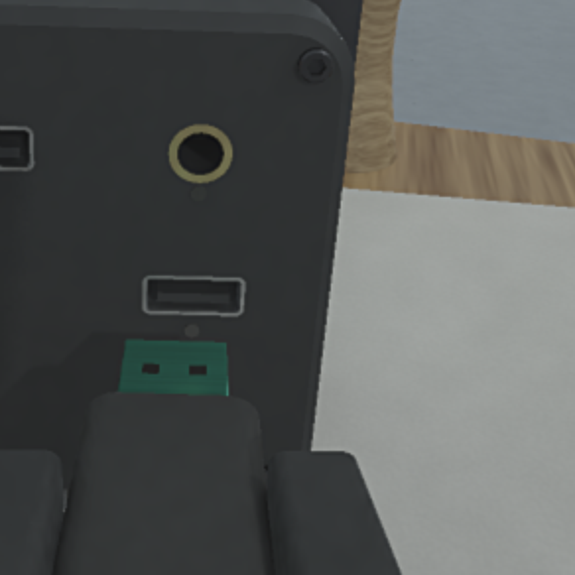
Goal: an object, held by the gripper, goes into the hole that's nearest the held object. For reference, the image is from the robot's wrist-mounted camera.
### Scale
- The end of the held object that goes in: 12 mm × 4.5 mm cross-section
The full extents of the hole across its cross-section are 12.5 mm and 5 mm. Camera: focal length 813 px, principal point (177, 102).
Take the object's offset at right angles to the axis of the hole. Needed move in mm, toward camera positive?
0.8 mm
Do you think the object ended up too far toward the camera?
No
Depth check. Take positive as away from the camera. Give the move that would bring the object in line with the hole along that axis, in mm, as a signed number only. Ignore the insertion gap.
-0.8
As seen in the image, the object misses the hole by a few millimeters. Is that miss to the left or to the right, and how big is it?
To the left, 2.5 mm
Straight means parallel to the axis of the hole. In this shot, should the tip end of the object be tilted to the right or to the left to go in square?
It should be tilted to the left.
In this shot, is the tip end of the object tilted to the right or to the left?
It's tilted to the right.
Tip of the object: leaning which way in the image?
Right
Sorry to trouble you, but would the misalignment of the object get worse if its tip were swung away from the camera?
Yes
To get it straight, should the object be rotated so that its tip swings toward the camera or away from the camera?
Toward the camera
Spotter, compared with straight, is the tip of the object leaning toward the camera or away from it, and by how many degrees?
Away from the camera, 3°
